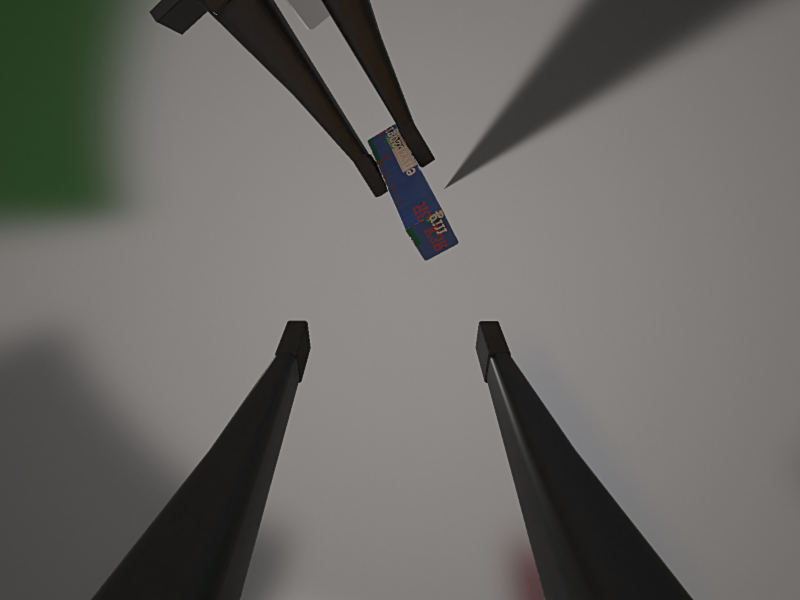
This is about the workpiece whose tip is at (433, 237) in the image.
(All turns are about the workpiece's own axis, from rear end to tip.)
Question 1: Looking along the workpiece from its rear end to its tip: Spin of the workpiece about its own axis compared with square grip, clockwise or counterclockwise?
counterclockwise

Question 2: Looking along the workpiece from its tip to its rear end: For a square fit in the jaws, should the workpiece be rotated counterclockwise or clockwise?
counterclockwise
